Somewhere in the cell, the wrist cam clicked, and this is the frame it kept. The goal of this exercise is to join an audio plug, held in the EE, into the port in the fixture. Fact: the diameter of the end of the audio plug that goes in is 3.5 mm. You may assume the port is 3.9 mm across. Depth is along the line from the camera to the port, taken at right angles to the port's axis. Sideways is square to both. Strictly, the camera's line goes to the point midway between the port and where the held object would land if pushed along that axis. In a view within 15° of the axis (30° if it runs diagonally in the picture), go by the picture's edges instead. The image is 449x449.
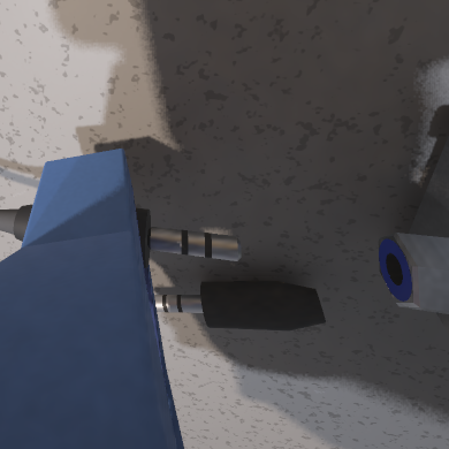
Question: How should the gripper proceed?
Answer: It's lined up and straight, so push it straight in.
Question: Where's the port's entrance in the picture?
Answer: (394, 269)
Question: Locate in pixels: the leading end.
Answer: (240, 249)
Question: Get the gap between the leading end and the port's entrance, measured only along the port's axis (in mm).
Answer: 19.6 mm
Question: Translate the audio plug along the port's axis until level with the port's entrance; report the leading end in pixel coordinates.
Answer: (394, 268)
